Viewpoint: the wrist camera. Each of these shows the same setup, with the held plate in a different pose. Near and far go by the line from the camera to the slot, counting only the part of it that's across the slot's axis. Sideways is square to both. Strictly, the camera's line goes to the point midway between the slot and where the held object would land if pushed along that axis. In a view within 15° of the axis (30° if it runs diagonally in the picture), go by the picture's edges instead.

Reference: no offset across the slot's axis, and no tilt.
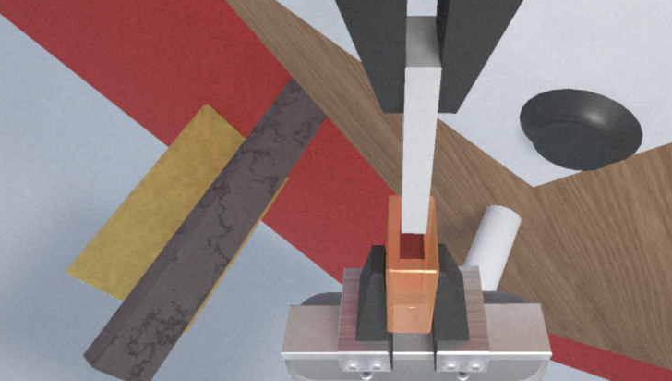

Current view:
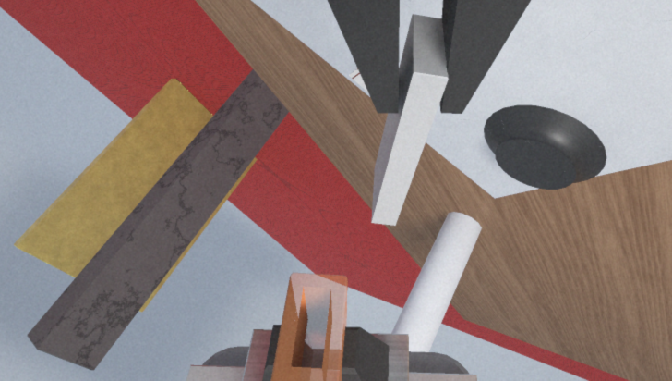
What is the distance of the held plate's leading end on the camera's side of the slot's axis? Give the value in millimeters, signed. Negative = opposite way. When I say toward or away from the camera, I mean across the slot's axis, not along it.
-30.6

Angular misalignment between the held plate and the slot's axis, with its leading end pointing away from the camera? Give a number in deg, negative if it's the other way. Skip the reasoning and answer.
3

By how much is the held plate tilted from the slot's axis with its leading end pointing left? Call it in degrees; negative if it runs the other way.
6

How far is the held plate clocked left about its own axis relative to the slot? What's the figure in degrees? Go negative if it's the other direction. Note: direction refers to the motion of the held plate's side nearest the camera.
0

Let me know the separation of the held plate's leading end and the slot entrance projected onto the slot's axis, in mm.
6.0

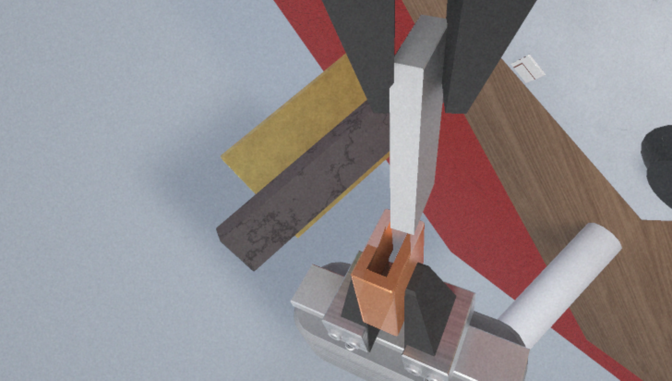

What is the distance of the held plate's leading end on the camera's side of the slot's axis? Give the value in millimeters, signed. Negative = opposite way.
1.0

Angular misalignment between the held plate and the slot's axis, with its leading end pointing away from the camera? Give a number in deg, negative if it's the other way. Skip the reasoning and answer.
-5

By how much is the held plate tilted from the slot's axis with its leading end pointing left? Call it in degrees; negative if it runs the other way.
3

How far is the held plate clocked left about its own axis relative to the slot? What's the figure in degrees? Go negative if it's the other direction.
-4

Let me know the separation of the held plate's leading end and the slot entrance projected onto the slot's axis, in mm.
23.2

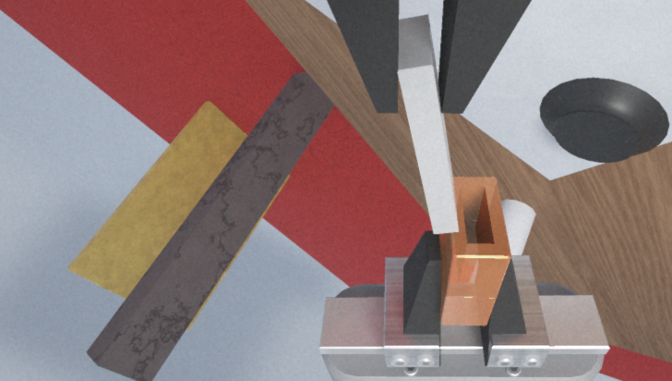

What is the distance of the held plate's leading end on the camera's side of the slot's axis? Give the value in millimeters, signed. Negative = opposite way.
0.0

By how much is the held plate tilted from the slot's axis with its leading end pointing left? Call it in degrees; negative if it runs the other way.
-11

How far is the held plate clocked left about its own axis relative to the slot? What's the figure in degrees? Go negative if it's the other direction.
0

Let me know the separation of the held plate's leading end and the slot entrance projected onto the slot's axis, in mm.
0.8

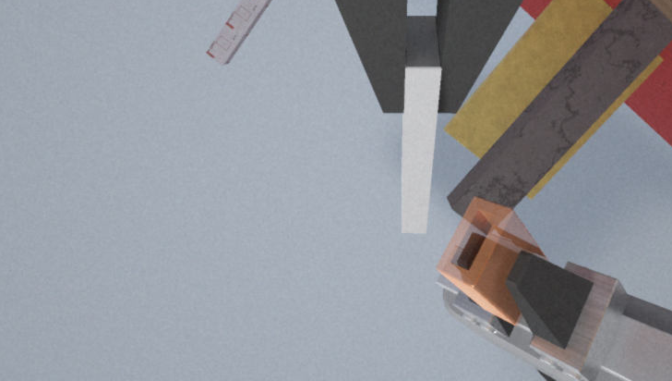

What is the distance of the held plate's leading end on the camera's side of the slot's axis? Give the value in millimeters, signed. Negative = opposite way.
-3.8

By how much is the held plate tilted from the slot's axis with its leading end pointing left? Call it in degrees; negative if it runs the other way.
28

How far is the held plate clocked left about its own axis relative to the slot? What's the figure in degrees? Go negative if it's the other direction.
-36

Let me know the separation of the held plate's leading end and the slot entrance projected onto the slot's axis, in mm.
24.0

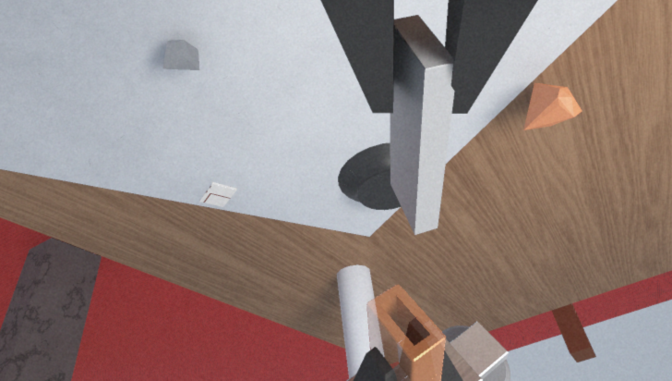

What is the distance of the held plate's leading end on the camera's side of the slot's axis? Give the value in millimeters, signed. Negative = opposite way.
-1.2

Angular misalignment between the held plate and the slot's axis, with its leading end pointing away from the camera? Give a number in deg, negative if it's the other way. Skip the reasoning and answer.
8

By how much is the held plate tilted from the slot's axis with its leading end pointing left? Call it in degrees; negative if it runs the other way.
1

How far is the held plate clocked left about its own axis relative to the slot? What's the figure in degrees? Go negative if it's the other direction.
17

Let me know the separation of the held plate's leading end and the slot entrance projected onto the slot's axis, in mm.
47.8

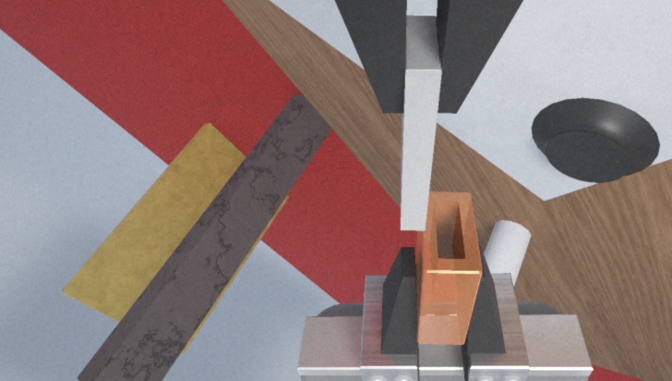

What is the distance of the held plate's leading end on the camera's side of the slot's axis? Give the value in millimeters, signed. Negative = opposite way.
-5.3

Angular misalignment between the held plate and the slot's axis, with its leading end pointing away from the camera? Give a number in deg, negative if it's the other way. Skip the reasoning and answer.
4

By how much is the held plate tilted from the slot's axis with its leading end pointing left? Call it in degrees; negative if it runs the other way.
1

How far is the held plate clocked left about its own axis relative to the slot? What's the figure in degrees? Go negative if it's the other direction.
0

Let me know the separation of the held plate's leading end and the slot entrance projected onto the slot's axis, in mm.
2.1

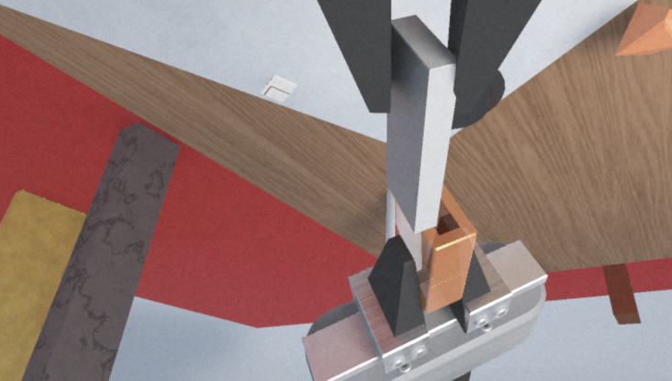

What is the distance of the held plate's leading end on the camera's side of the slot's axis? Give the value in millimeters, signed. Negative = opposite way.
8.0

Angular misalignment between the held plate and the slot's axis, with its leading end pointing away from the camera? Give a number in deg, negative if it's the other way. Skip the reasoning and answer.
0

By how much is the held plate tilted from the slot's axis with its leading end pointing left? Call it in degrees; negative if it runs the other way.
1

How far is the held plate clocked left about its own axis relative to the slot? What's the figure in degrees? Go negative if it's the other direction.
1

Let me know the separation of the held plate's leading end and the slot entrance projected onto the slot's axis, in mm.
10.7
